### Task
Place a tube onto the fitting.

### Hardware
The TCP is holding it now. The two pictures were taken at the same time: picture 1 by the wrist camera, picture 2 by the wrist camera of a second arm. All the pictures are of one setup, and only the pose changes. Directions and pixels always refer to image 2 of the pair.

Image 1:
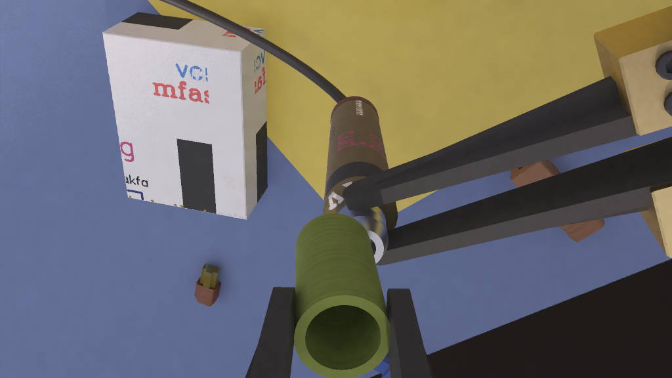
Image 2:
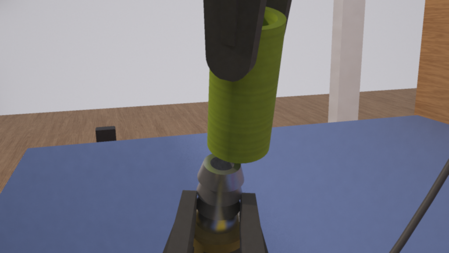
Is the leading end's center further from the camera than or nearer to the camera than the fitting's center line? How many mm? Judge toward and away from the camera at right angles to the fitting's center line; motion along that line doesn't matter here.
5.7 mm further
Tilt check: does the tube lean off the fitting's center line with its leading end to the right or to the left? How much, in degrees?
2° right
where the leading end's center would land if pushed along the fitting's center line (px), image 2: (237, 152)
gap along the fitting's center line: 2.7 mm

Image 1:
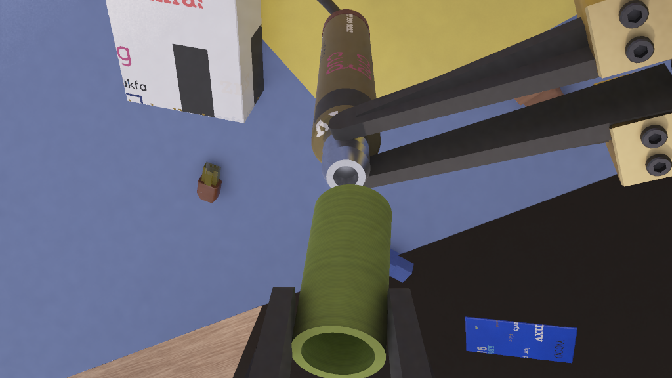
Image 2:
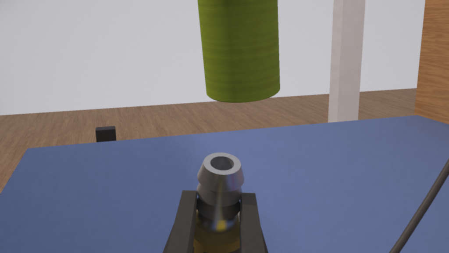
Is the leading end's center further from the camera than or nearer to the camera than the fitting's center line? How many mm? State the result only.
2.8 mm nearer
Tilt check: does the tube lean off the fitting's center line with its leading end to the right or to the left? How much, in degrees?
10° right
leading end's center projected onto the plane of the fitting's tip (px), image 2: (234, 170)
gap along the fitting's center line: 22.7 mm

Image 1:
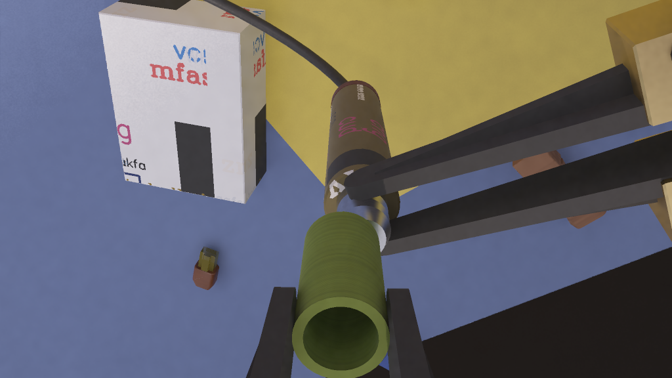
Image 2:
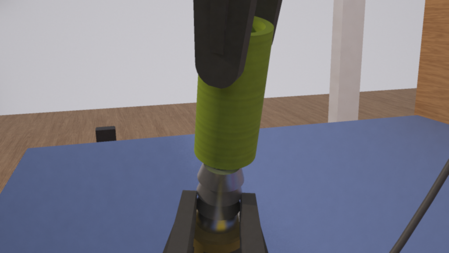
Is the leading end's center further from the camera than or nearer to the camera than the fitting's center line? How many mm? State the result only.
5.1 mm further
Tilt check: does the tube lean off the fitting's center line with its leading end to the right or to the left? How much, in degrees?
0°
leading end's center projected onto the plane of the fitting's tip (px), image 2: (224, 152)
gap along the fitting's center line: 0.1 mm

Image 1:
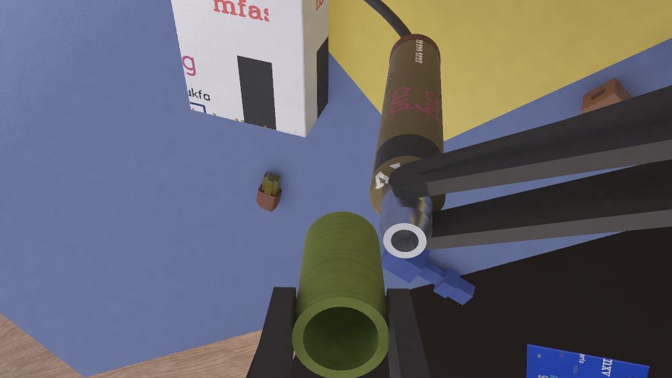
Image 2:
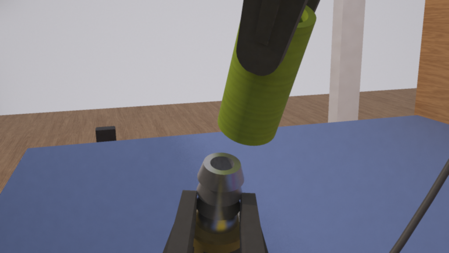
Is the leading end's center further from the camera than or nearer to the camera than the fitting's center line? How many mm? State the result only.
12.9 mm further
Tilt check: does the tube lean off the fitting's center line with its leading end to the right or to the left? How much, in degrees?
7° left
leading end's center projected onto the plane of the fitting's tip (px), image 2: (244, 139)
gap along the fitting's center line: 4.6 mm
